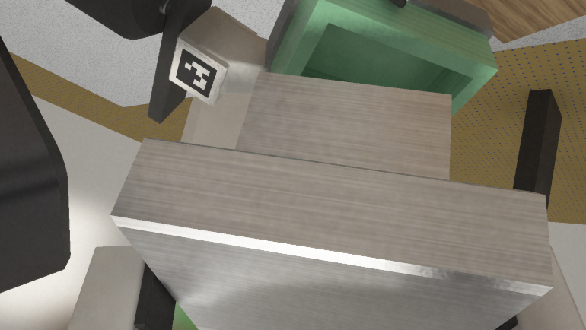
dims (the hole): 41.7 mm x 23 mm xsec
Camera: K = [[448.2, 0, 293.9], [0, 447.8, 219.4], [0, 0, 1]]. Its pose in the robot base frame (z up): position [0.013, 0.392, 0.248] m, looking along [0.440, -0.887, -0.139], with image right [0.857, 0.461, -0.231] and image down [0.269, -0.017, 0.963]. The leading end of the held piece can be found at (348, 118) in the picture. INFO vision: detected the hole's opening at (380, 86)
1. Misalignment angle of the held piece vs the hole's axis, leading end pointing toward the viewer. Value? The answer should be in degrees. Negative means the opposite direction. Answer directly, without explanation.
1

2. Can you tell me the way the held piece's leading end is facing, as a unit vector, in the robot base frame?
[0.13, -0.31, -0.94]

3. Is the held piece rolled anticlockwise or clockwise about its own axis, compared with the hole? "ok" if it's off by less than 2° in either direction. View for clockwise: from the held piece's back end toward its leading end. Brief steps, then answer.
Across its leading end, its midline runs from (263, 107) to (437, 130)
Matched to the hole, that would run from (267, 82) to (421, 150)
So it's rolled about 23° anticlockwise
Final answer: Anticlockwise

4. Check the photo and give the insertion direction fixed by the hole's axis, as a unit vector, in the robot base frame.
[0.00, -0.45, -0.89]

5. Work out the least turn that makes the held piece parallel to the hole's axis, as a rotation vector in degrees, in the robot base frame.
[-8, 7, -3]

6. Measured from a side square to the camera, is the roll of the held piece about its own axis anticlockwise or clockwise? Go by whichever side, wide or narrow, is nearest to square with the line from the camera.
Anticlockwise

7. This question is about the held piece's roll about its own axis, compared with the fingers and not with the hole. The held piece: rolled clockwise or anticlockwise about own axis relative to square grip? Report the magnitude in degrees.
1° anticlockwise

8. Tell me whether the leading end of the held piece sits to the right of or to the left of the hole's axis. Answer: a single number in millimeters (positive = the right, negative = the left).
-8.6

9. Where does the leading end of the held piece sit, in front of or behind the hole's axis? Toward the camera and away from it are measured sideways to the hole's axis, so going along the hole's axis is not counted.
In front

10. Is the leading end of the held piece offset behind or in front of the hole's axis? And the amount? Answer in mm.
6.3 mm in front

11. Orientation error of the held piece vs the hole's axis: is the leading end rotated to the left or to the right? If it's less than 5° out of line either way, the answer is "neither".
Right

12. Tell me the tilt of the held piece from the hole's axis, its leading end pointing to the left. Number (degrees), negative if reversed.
-11

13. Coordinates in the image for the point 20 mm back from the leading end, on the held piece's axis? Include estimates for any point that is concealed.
(336, 188)

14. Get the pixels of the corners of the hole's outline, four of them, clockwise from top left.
(328, 22), (473, 78), (419, 134), (290, 93)

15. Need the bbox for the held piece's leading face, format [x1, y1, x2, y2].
[259, 71, 451, 159]

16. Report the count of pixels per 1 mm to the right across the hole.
3.9

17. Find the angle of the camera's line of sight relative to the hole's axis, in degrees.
43

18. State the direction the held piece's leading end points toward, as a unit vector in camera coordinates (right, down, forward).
[0.19, -0.86, 0.47]

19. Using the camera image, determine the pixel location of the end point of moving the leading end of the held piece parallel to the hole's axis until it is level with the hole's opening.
(344, 73)

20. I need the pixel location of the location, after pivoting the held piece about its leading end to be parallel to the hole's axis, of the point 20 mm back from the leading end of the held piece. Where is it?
(354, 187)
